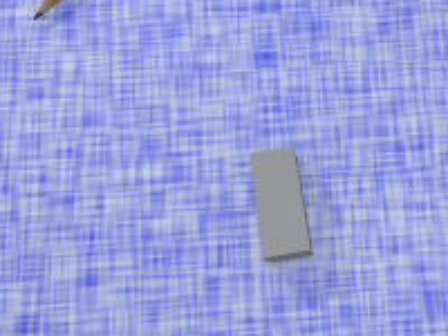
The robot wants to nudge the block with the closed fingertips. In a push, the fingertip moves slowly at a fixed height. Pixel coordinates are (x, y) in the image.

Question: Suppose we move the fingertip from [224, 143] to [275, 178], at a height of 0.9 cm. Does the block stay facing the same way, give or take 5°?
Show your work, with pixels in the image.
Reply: In the image, it goes mostly right.
The center of mass is at [281, 205].
The push's line passes above the center of mass.
Pushing right, above the center of mass, turns it clockwise.
Answer: No.
